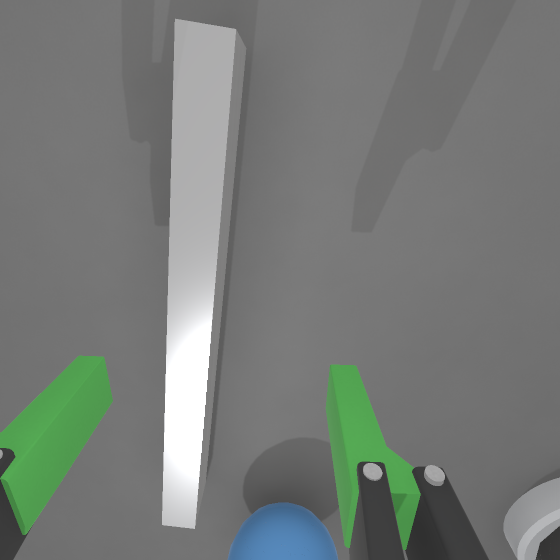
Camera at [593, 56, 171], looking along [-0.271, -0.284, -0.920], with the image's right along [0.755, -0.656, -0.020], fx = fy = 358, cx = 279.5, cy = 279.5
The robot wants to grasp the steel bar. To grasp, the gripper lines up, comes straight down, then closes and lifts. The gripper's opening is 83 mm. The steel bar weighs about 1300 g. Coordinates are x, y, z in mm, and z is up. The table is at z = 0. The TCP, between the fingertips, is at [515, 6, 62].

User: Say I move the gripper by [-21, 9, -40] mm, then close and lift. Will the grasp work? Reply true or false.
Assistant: true
